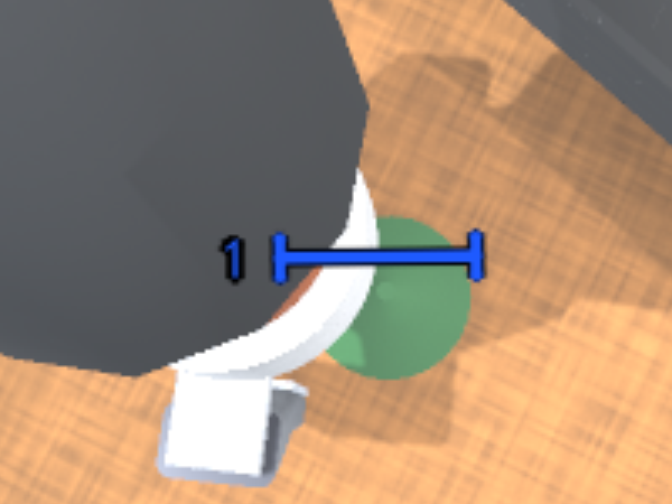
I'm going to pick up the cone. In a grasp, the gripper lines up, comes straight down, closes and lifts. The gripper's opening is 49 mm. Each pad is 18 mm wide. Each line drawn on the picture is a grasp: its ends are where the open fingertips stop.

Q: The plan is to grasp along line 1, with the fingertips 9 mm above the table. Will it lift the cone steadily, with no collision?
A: No
